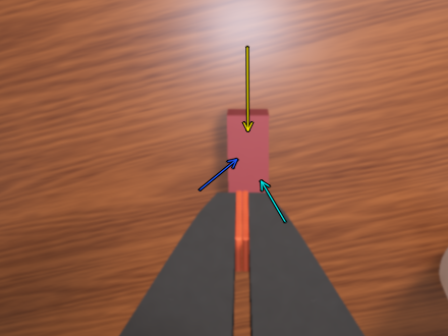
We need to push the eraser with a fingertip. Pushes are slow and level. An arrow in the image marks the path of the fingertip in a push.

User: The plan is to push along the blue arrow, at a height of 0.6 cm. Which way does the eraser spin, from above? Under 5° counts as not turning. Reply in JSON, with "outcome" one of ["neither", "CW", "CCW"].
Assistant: {"outcome": "neither"}
